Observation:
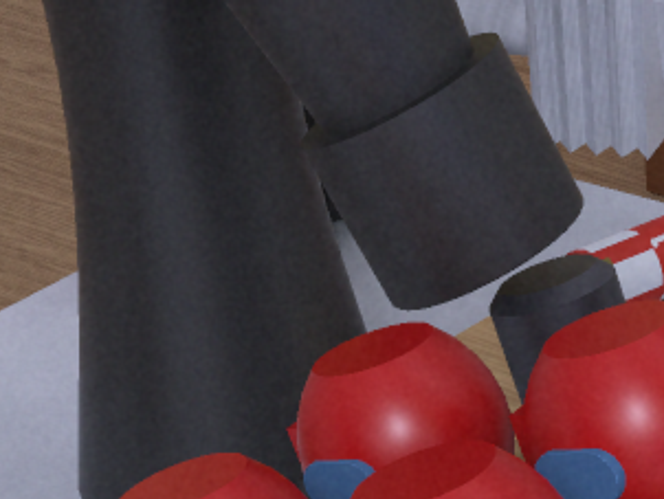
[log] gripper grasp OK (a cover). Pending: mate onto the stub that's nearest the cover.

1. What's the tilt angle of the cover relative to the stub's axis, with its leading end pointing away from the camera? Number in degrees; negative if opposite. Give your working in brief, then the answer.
If it were straight, the cover would be seen about 76° from end-on
It's seen about 75° from end-on
Its rear end leans 76 - 75 = 1° toward the camera, so its leading end points away from the camera
So: +1
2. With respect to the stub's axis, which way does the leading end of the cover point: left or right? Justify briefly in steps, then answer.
Leading end at [487, 251]
30 mm back along its center line: [371, 41]
If it were straight, that would be at [409, 24]
The difference has a component of 40.7 px left
At about 8.14 px/mm, that's 40.7 / 8.14 = 5.0 mm
Its rear end leans asin(5.0 / 30) = 10° that way, so its leading end points right
So: Right
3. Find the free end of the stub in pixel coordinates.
[546, 274]
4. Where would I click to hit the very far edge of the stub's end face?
[542, 261]
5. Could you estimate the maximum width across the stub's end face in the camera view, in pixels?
102 px
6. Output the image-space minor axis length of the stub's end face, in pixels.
27 px
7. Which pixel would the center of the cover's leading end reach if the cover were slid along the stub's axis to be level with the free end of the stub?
[500, 288]
